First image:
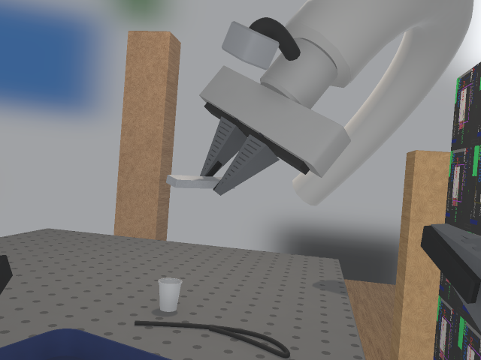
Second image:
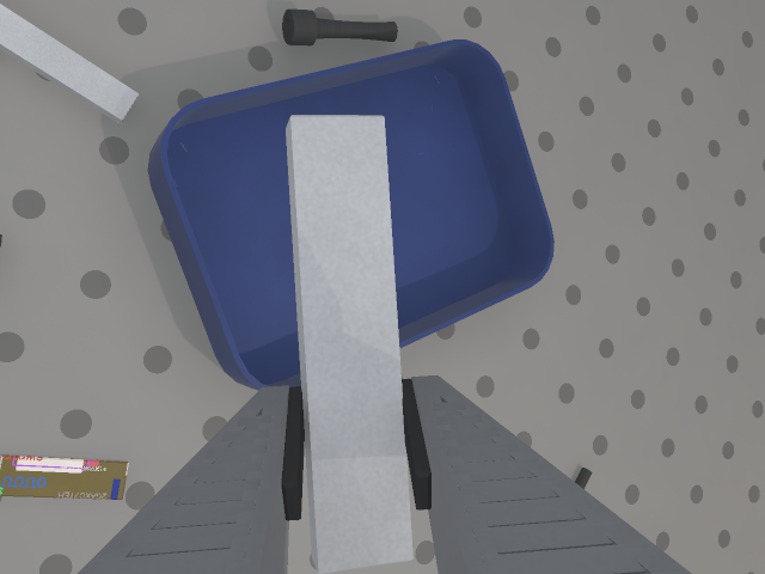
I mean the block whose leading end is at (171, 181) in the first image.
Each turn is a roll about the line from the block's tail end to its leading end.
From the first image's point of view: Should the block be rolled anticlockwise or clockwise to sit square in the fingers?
clockwise
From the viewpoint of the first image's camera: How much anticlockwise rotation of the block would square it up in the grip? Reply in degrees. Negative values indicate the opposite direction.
-11.0
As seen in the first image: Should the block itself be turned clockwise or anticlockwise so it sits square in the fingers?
clockwise
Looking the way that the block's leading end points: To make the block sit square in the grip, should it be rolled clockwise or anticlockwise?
anticlockwise
